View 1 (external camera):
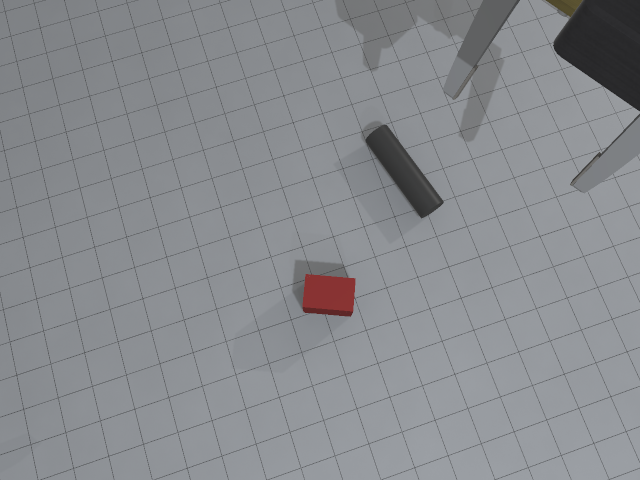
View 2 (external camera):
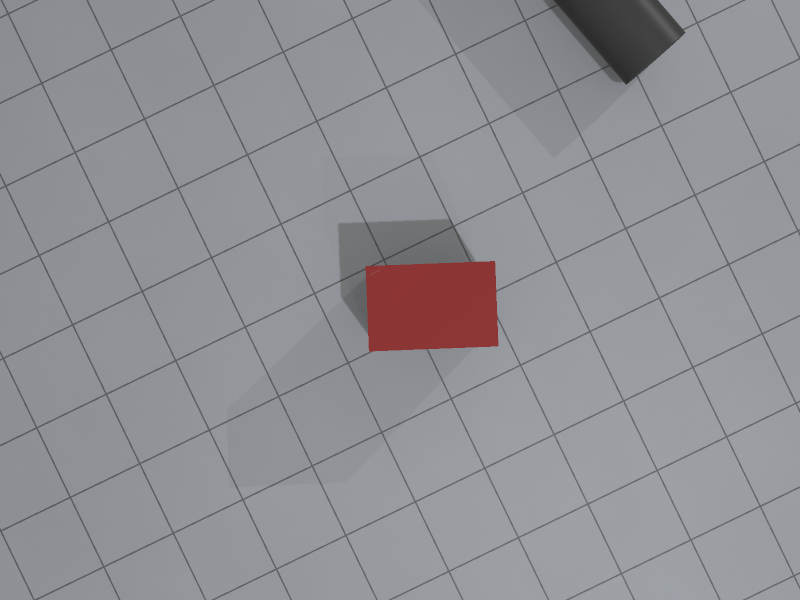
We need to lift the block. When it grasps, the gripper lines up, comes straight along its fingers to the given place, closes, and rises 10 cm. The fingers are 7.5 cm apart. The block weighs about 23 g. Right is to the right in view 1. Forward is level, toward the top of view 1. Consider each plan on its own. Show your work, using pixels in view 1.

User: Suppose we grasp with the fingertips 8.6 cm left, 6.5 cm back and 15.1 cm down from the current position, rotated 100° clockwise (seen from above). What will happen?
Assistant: Open fingertips: (304, 332) and (378, 269)
Their height above the table: -1.1 cm
Way in: a finger hits the table at (390, 277).
Answer: A finger hits the table on the way in.

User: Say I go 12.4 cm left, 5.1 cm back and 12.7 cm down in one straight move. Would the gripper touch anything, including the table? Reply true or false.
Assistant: Path of the gripper's tip: (512, 139) to (291, 276)
Height above the table: 14.0 cm to 1.3 cm
After 16.0 cm, a finger hits the block at (353, 299).
Answer: true
